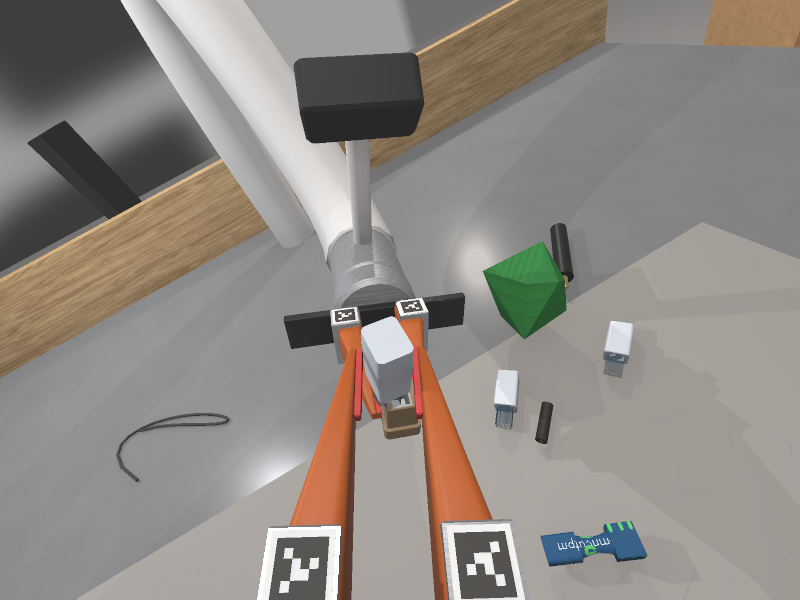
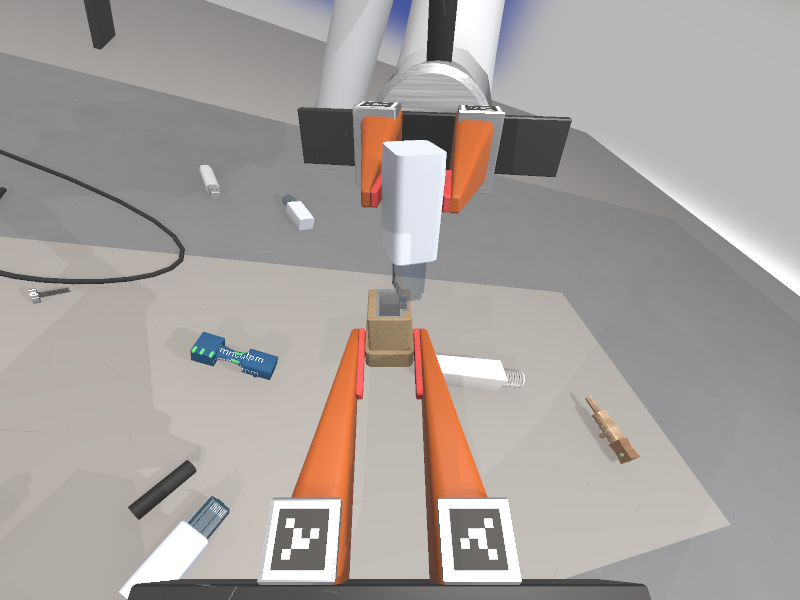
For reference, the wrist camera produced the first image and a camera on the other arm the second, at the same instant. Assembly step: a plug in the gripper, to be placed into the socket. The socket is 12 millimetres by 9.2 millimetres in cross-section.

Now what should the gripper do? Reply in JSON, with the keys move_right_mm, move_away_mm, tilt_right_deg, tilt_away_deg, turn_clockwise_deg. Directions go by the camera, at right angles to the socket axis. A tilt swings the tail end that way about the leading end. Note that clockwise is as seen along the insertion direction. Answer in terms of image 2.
{"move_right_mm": -5.6, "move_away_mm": -2.8, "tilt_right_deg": -1, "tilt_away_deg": -8, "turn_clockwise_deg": 15}
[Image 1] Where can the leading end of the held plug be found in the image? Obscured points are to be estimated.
(388,396)
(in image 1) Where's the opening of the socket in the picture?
(399,393)
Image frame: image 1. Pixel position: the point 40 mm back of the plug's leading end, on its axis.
(387,348)
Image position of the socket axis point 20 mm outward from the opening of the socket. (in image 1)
(399,366)
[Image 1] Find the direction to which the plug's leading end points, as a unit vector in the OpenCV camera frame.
[0.01, 0.62, 0.79]
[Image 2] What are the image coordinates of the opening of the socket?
(389,303)
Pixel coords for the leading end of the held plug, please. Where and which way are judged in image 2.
(406,291)
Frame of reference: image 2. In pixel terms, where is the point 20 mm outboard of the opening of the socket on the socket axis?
(389,255)
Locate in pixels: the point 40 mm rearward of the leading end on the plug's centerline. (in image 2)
(412,169)
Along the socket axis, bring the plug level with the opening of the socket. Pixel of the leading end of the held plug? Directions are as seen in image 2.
(405,298)
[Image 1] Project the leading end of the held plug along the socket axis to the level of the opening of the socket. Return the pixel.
(388,400)
